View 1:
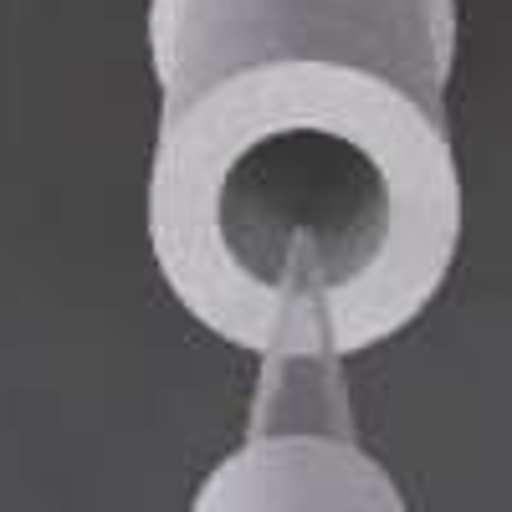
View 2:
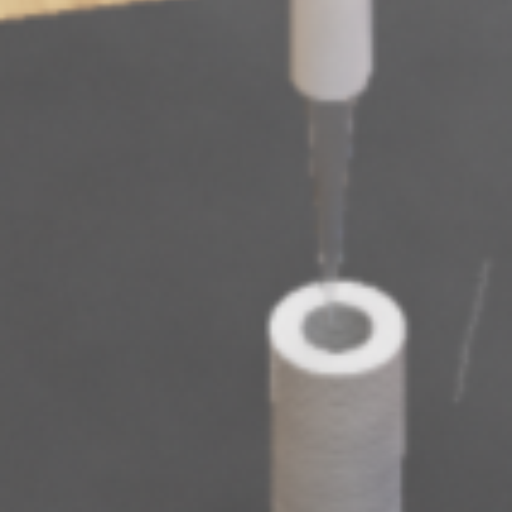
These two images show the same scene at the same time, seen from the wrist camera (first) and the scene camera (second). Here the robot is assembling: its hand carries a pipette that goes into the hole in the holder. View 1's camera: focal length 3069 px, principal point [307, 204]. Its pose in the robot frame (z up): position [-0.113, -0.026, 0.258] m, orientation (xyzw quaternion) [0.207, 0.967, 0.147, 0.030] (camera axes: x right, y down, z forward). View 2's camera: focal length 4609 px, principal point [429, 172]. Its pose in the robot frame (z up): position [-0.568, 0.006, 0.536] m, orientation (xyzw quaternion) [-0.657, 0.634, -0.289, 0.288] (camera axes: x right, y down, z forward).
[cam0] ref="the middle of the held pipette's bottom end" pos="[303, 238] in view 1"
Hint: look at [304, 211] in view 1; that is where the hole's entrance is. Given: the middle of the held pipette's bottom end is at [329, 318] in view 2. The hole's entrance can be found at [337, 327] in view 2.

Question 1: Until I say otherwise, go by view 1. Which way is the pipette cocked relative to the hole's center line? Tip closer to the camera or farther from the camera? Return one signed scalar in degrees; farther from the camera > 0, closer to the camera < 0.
0

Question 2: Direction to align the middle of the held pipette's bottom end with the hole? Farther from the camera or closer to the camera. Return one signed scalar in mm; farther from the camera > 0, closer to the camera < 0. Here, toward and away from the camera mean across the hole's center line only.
-1.3
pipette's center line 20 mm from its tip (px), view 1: [302, 348]
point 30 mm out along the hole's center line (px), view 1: [305, 382]
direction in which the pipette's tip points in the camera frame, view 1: [0.00, -0.30, 0.95]
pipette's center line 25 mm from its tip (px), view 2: [329, 190]
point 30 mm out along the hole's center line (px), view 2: [337, 173]
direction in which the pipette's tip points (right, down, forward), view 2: [-0.02, 0.75, 0.66]
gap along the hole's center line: 1.2 mm
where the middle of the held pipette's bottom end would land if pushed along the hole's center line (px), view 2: [329, 324]
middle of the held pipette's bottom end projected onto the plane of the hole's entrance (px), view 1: [303, 232]
